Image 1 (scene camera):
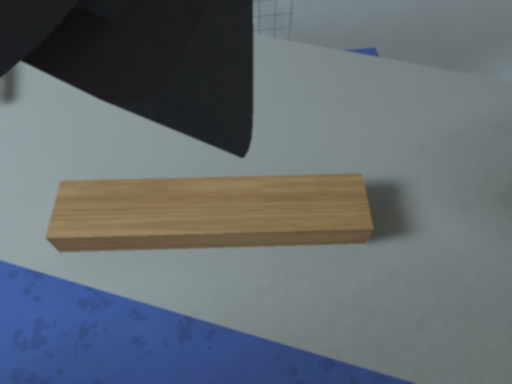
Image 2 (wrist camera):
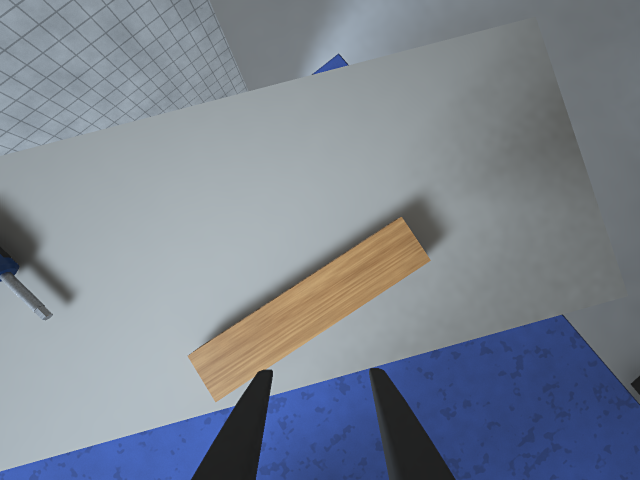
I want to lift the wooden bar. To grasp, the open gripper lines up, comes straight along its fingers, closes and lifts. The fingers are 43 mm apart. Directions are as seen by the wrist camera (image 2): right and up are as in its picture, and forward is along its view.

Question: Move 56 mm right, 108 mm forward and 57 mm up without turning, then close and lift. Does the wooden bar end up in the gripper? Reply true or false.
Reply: false

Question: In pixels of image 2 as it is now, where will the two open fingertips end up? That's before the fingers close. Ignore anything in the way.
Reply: (362, 242) and (413, 241)

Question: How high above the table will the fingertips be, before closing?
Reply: 5 mm
